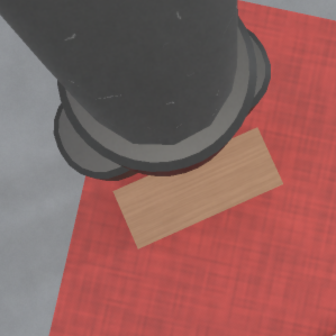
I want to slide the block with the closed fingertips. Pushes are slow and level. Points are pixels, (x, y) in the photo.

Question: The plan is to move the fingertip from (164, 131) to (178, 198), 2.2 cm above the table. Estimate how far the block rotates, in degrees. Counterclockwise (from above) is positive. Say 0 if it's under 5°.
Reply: 23

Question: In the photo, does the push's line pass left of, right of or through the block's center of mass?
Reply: Left of it

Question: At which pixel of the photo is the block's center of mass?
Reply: (197, 188)
